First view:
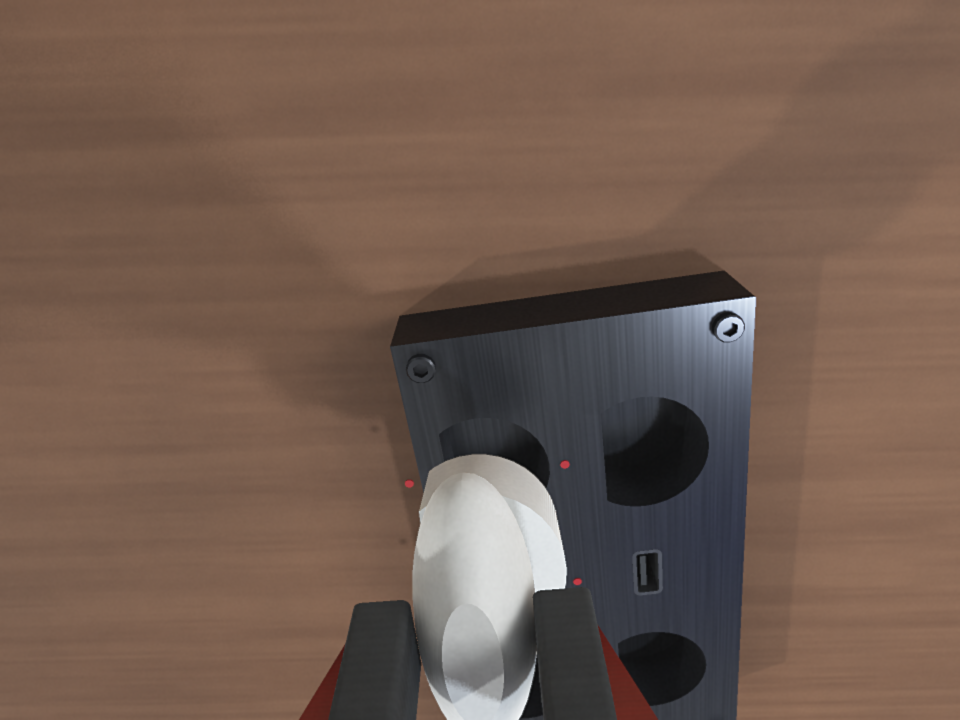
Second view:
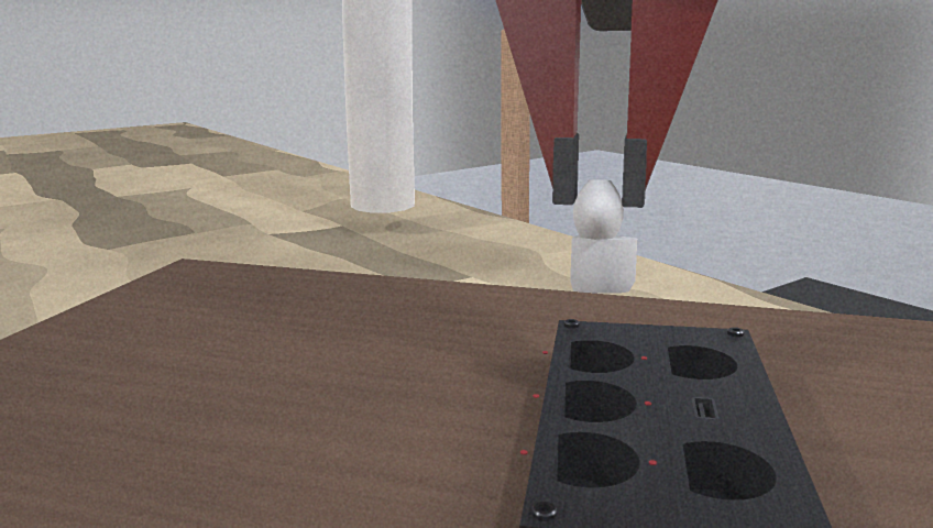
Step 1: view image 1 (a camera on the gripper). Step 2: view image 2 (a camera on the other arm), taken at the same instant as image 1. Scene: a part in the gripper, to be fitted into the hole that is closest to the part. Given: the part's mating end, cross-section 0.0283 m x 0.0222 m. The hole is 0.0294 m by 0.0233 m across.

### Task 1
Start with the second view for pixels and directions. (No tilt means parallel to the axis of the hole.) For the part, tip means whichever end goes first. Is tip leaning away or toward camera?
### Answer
toward
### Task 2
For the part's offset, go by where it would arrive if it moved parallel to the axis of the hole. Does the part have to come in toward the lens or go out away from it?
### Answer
in
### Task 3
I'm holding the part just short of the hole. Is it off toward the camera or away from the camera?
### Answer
It's off away from the camera.
